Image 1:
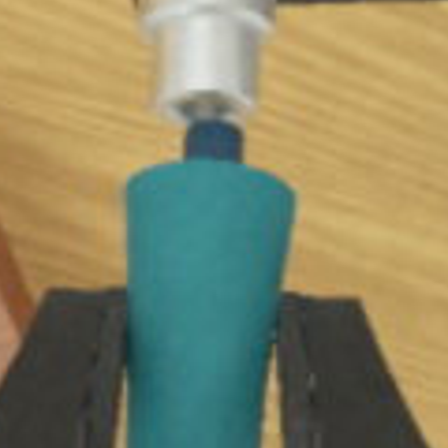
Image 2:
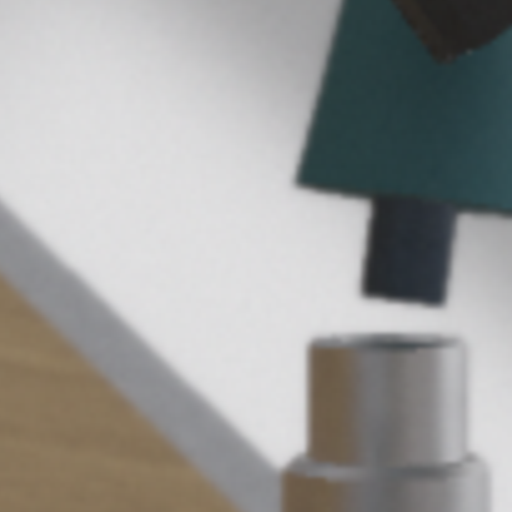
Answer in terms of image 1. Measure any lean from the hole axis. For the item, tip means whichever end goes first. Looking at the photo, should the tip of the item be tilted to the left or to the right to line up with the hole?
To the left.
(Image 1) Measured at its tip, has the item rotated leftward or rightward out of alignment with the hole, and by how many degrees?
Rightward, 2°
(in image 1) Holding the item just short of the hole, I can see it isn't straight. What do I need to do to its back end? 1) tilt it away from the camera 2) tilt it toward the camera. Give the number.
1
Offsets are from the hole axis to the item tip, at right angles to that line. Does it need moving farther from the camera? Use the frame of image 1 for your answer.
Yes.
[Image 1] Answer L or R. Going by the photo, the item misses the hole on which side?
R
